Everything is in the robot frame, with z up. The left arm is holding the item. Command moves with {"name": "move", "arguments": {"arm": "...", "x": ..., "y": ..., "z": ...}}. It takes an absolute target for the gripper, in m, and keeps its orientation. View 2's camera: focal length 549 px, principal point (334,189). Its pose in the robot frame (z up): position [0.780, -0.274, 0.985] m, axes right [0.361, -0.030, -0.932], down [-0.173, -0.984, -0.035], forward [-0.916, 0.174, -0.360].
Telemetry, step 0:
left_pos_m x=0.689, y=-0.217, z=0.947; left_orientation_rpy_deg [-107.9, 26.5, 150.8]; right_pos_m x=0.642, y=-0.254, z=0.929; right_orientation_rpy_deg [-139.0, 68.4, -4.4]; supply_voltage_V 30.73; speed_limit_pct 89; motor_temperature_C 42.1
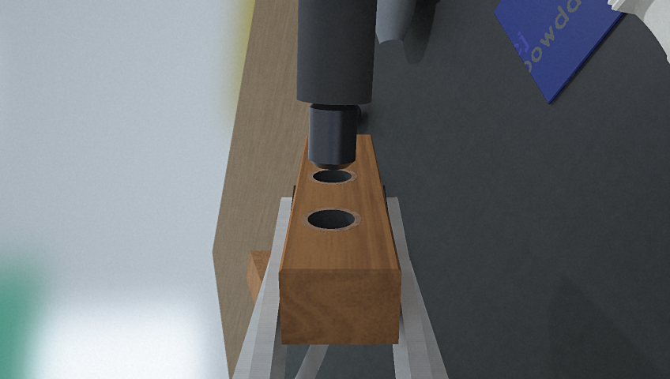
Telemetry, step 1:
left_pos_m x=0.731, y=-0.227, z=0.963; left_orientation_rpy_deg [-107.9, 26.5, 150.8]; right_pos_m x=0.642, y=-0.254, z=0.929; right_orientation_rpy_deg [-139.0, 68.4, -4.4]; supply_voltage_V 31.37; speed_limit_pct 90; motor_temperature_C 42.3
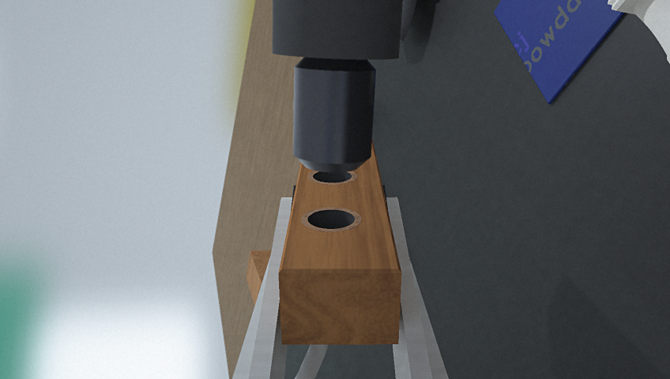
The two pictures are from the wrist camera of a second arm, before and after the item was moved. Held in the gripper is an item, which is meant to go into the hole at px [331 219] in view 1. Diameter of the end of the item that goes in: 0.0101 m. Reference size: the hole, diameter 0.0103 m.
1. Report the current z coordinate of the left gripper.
0.963 m
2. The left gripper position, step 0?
x=0.689, y=-0.217, z=0.947
